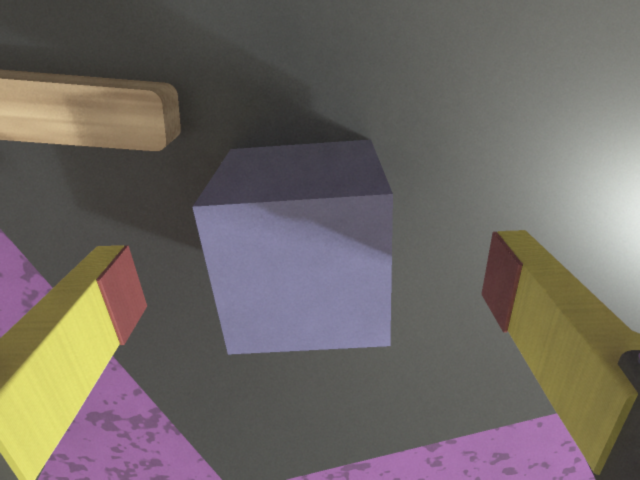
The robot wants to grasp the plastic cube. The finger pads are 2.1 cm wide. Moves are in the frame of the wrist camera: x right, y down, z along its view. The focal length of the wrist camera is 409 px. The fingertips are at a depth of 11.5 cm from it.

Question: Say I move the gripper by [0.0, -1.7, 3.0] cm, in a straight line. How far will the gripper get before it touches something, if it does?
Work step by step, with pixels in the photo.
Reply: Path of the gripper's tip: [310, 270] to [312, 217]
Height above the table: 4.9 cm to 1.4 cm
Nothing is in the way.
Answer: All the way

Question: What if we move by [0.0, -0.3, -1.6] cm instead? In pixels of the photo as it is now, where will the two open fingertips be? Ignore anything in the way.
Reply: [108, 271] and [514, 256]

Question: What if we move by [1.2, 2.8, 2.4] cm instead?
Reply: [205, 351] and [494, 342]

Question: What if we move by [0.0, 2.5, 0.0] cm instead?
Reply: [138, 365] and [486, 354]
